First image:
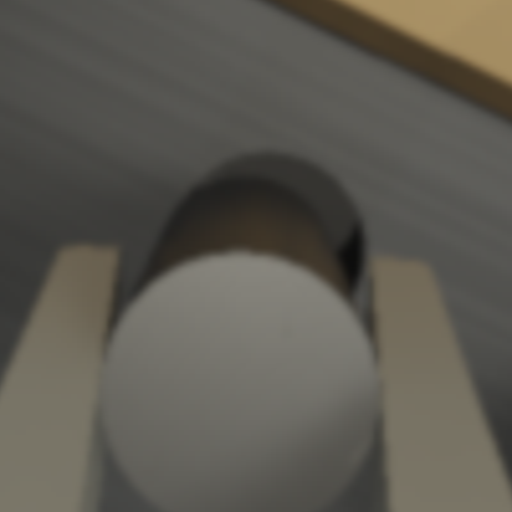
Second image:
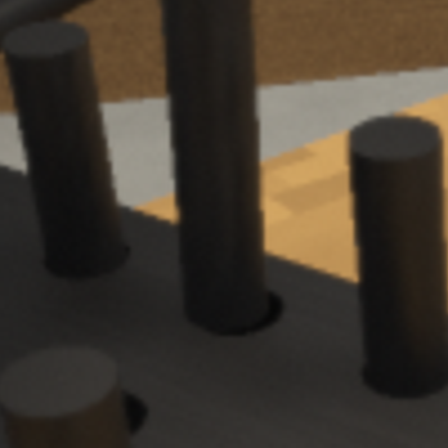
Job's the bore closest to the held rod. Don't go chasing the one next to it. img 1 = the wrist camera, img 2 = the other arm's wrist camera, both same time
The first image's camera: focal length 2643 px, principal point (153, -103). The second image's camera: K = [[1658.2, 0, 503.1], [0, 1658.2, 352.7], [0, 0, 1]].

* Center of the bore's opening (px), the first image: (268, 248)
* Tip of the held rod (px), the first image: (244, 265)
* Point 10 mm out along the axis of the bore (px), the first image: (264, 272)
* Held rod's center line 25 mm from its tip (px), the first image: (243, 298)
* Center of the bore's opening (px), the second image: (239, 310)
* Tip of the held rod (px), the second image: (226, 310)
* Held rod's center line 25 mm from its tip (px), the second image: (217, 166)
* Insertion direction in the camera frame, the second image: [0.02, 0.82, 0.58]
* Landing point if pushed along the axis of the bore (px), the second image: (226, 314)
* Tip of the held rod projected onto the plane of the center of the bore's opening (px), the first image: (244, 263)
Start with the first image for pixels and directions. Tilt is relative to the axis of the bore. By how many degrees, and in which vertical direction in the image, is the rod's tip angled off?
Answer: 5.1° down
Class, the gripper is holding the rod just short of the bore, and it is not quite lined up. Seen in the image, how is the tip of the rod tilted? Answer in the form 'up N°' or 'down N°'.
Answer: down 5.1°
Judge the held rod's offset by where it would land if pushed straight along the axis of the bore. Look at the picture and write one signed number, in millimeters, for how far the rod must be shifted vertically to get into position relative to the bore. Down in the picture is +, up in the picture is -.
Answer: -1.2 mm
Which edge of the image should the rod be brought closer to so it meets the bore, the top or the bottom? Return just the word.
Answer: top
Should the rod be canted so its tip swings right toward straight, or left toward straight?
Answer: Right
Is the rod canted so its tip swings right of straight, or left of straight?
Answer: Left
